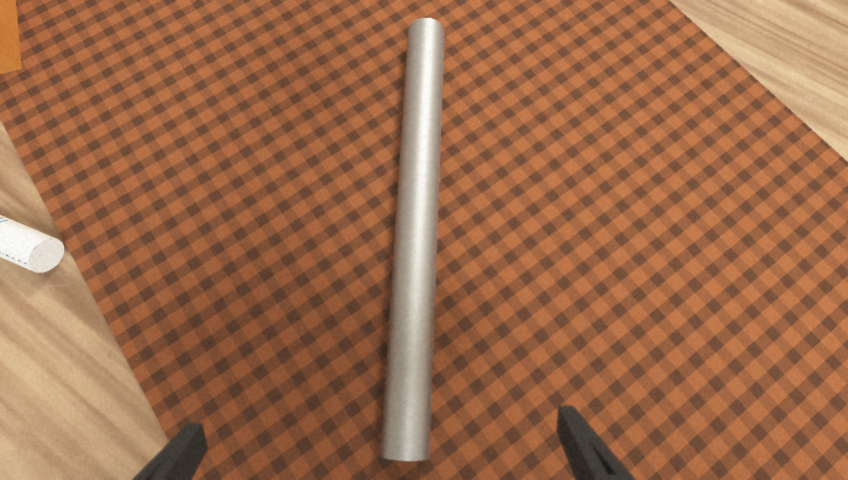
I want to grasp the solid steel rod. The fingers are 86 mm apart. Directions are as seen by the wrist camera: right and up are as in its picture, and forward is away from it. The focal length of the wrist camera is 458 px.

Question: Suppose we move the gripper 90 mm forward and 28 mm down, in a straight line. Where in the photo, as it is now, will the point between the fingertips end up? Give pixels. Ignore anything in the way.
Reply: [399, 407]

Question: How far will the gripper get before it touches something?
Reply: About 79 mm
